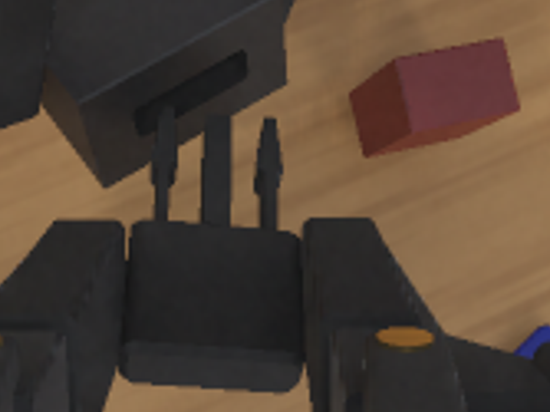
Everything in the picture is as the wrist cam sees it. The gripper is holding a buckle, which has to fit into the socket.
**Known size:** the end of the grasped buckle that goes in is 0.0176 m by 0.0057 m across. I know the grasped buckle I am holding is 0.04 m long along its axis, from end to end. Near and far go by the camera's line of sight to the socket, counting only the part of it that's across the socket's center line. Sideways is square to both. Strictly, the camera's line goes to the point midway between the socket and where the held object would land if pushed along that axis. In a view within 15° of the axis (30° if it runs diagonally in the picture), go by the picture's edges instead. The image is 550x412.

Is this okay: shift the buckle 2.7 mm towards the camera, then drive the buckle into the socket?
No. Swing the buckle's back end 29 deg right and 20 deg away from the camera, pivoting on its tip. Roll it 14 deg counterclockwise, as seen from its back end. Then make that move, and guide it straight in.
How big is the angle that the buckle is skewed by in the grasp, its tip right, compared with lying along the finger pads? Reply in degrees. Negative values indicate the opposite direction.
0
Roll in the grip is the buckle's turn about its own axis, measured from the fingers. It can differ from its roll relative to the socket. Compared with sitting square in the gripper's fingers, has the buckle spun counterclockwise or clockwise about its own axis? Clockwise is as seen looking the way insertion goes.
Clockwise
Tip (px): (217, 126)
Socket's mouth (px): (192, 93)
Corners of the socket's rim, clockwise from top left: (131, 111), (245, 46), (248, 77), (138, 140)
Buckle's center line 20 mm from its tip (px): (214, 239)
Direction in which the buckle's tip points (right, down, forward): [-0.02, -0.79, 0.62]
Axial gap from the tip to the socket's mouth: 4.9 mm
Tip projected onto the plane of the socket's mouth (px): (197, 103)
